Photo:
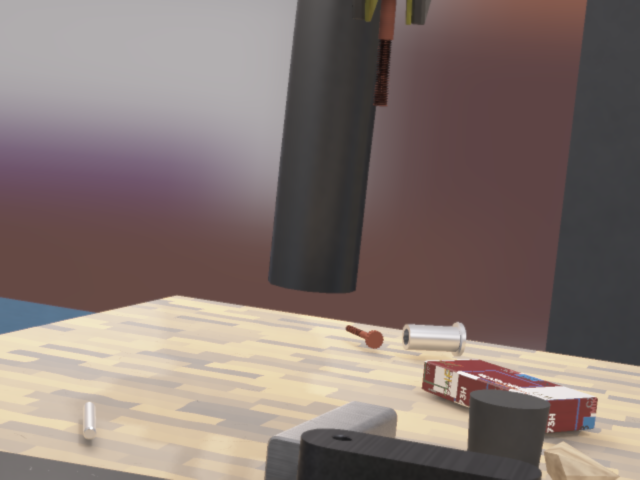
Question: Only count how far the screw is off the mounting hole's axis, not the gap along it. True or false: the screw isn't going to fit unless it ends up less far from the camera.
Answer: True
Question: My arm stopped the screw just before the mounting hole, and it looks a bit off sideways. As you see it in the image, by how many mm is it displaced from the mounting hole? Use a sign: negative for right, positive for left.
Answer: -1 mm
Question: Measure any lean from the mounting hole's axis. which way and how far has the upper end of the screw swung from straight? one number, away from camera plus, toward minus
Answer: -6°
